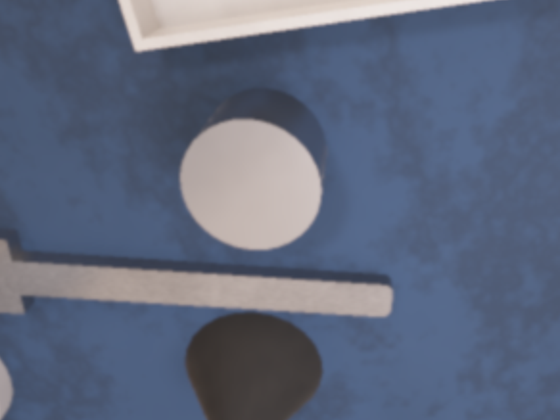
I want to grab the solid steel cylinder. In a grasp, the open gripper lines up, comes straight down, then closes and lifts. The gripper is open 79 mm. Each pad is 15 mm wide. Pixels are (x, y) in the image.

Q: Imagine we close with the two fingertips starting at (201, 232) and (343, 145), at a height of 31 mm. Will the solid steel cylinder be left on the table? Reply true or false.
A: false
